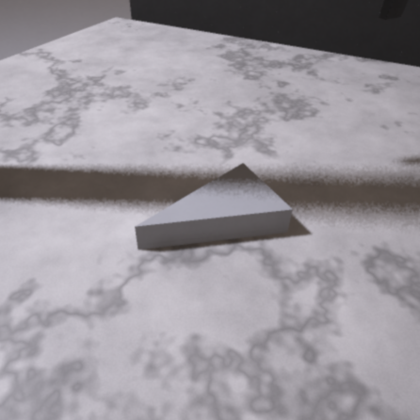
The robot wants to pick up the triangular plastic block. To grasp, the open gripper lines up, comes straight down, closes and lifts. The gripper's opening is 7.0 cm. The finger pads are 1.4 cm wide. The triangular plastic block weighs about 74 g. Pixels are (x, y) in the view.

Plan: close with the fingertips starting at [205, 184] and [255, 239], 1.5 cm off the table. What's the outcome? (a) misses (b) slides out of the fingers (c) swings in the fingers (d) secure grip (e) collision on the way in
d
